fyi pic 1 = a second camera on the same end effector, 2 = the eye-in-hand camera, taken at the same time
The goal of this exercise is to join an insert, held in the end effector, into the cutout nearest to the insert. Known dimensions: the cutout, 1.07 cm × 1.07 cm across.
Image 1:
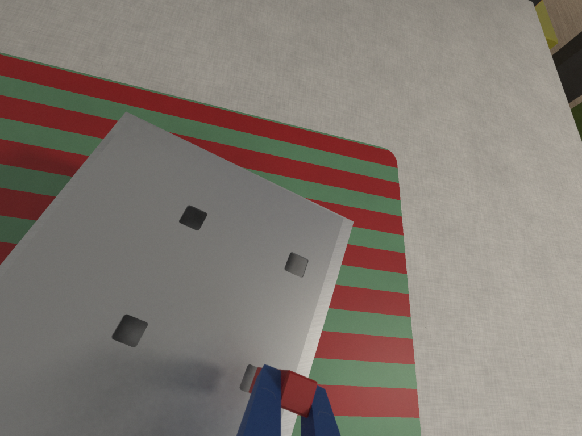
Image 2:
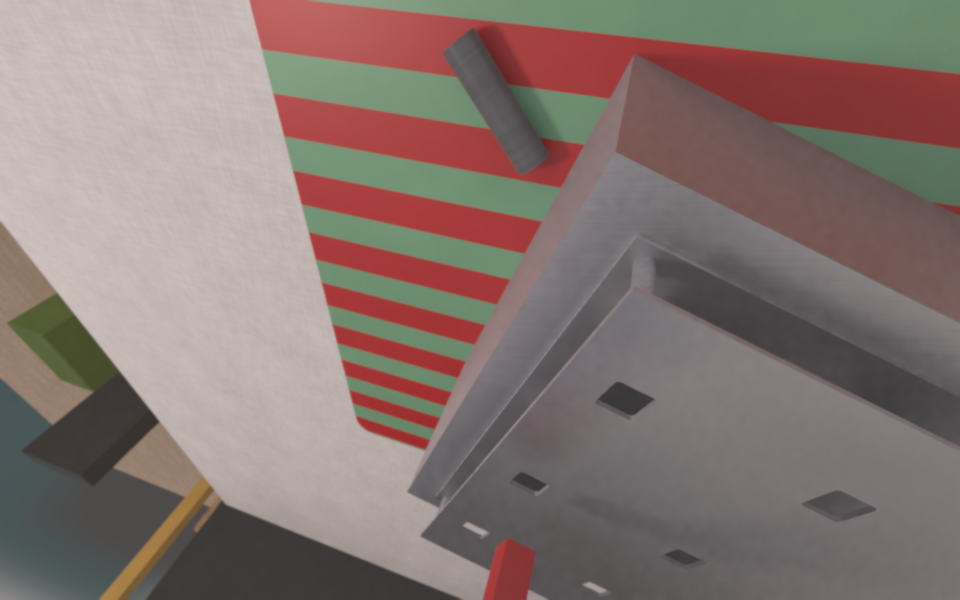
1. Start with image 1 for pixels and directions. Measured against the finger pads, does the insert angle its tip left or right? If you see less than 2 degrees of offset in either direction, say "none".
none

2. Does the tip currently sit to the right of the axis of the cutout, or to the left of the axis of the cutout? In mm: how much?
left, 0.5 mm
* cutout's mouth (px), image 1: [254, 380]
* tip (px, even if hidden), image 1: [263, 383]
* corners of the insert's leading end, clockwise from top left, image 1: [258, 368], [277, 376], [269, 399], [249, 391]
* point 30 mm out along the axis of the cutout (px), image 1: [271, 385]
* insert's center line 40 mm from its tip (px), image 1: [295, 393]
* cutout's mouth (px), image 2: [529, 484]
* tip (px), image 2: [516, 547]
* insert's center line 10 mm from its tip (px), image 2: [507, 584]
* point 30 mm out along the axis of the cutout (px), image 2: [505, 584]
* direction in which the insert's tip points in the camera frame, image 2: [0.30, -0.62, 0.72]
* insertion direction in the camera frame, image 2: [0.30, -0.62, 0.72]
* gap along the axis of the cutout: 20.0 mm
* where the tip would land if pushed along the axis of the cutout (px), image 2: [530, 484]
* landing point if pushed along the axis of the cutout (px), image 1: [253, 380]
